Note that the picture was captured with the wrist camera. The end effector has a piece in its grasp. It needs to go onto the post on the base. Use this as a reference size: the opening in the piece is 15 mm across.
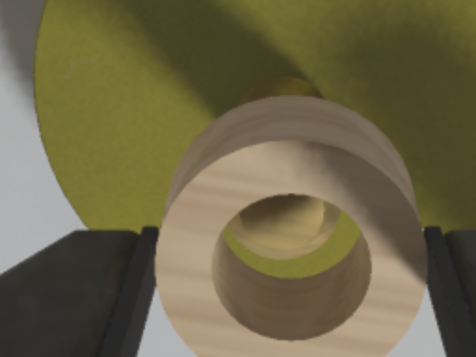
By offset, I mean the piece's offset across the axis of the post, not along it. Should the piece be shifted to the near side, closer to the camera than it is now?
No
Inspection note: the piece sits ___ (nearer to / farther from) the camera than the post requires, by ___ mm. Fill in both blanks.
Nearer to, 4.3 mm
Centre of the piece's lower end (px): [291, 211]
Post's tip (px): [281, 210]
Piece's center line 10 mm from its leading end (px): [291, 256]
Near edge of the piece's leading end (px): [292, 94]
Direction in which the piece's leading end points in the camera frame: [0.00, -0.23, 0.97]
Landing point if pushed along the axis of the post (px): [291, 173]
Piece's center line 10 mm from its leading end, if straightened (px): [291, 250]
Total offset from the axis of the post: 4.4 mm
